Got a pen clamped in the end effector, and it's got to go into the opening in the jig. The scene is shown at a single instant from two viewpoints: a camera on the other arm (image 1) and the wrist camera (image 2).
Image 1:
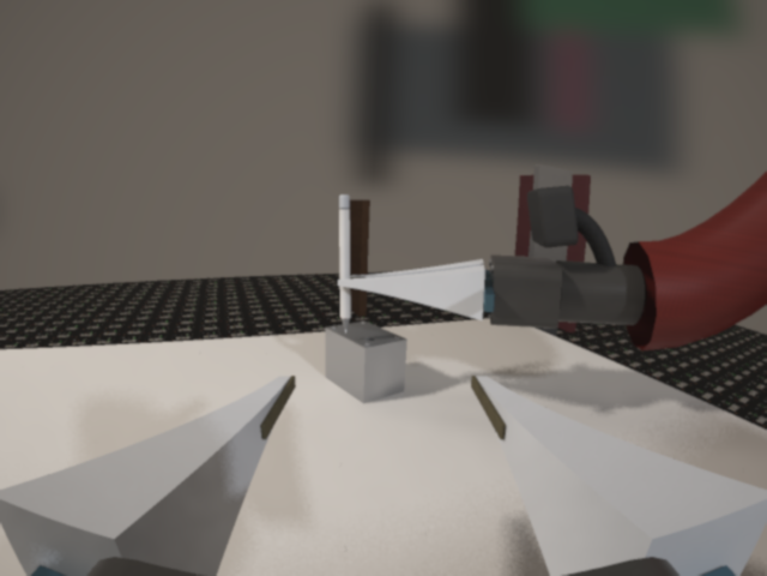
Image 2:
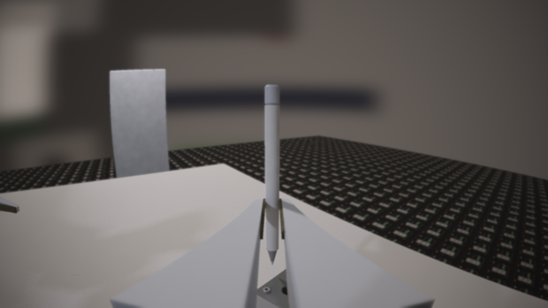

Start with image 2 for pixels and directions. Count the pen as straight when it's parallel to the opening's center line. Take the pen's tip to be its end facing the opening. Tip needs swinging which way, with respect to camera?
Away from the camera.
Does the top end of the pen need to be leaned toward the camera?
Yes
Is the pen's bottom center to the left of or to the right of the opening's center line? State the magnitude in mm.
Left, 10.0 mm
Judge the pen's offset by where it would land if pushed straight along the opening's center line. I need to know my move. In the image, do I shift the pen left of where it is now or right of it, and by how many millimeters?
Right of it, 10.0 mm
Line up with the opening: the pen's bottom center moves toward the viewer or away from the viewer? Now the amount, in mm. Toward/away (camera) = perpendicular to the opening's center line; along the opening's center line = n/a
Toward, 16.6 mm
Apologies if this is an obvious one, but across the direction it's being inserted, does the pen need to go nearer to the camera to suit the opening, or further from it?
nearer
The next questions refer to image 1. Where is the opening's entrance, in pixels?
x=370, y=339
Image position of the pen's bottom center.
x=345, y=332
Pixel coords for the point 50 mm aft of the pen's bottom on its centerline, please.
x=344, y=267
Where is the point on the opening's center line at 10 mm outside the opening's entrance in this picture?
x=370, y=326
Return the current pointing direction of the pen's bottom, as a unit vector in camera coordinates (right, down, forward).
[0.00, 0.98, 0.22]
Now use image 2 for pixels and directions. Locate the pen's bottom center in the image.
x=272, y=264
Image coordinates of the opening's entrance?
x=288, y=290
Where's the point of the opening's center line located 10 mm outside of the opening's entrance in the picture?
x=289, y=276
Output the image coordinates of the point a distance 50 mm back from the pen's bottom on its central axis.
x=272, y=186
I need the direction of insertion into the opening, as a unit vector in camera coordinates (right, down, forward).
[0.00, 0.98, 0.19]
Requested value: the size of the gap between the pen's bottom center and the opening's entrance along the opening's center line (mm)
6.0 mm
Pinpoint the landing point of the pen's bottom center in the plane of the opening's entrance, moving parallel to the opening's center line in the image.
x=272, y=272
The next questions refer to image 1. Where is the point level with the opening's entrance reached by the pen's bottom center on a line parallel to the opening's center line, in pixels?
x=345, y=340
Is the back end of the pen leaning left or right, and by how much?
Left, 2°
